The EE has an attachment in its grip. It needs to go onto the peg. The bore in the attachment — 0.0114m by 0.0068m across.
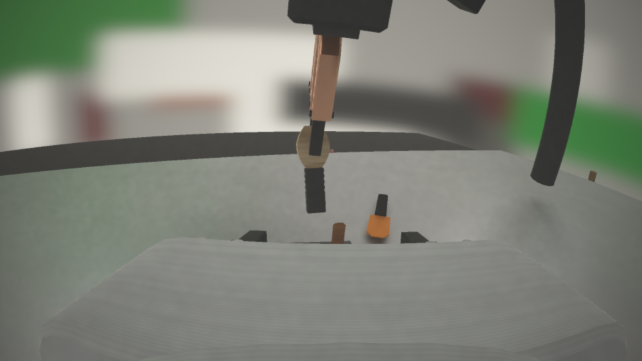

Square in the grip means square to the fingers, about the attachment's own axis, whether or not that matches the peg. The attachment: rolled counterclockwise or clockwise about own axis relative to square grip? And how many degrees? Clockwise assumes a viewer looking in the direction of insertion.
counterclockwise, 9°
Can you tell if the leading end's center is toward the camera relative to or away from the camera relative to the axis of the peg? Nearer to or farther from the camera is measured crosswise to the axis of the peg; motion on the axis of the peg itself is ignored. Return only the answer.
away
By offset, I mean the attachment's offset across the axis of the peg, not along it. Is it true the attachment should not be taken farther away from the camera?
Yes
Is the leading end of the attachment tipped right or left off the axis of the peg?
right
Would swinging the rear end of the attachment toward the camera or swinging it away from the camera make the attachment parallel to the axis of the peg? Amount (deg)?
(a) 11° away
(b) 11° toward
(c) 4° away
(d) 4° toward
b
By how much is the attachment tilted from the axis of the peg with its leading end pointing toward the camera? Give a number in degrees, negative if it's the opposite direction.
+11
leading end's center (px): [315, 211]
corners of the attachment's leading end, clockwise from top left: [306, 211], [323, 209], [326, 212], [307, 213]
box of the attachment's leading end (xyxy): [306, 209, 326, 213]
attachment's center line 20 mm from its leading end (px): [314, 188]
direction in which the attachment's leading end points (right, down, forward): [0.05, 0.99, 0.11]
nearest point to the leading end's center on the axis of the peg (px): [340, 218]
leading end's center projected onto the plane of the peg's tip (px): [315, 217]
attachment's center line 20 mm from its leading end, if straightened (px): [317, 189]
